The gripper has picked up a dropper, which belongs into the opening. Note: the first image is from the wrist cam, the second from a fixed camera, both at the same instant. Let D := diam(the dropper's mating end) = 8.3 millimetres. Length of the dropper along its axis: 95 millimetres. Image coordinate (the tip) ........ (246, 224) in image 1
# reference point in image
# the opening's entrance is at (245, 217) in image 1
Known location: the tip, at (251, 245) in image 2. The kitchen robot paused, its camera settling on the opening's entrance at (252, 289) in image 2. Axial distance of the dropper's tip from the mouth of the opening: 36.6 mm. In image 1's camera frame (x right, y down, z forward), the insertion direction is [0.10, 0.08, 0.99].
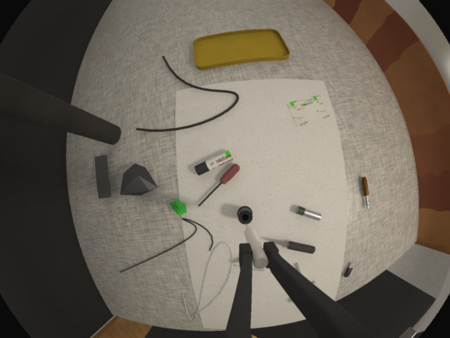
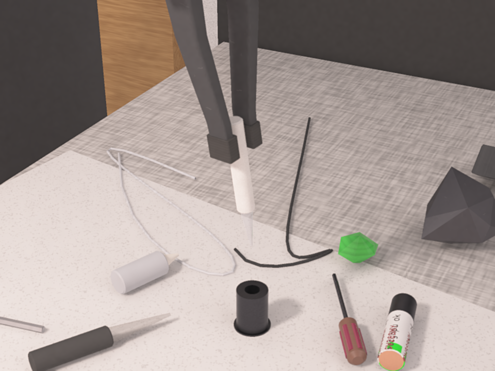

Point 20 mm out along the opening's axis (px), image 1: (245, 220)
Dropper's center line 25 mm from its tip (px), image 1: (248, 231)
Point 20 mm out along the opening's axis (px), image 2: (252, 265)
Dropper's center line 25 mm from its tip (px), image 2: (246, 214)
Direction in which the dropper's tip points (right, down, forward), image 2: [0.12, 0.85, 0.51]
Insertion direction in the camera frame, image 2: [0.00, 0.87, 0.49]
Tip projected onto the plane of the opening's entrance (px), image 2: (251, 289)
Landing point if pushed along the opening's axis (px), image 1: (245, 217)
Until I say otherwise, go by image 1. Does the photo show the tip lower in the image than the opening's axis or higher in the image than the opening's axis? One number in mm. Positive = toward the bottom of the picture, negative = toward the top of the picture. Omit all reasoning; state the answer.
0.7
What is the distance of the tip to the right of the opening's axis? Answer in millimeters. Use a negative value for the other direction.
0.0
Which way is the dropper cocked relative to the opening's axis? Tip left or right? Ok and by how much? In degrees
5.5 deg left
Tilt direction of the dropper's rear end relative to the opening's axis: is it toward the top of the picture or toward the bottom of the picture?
Down
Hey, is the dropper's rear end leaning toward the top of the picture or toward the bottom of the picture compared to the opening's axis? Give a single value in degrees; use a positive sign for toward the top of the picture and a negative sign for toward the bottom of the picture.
-4.4
